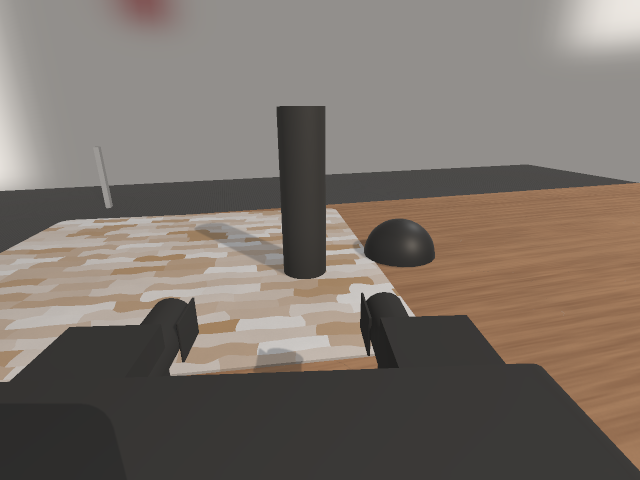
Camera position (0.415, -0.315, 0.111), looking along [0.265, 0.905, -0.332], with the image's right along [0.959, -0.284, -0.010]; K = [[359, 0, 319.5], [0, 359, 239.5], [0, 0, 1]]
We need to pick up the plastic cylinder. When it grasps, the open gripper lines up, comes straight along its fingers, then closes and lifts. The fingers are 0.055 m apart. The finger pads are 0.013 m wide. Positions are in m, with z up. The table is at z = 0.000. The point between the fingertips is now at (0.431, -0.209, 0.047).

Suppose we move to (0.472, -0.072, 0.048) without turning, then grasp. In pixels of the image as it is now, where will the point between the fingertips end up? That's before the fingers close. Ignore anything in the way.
(301, 206)

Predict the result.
It's held firmly, and lifts cleanly.

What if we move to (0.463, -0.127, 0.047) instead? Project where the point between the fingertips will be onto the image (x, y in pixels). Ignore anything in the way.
(307, 231)

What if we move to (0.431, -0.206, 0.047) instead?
(277, 308)
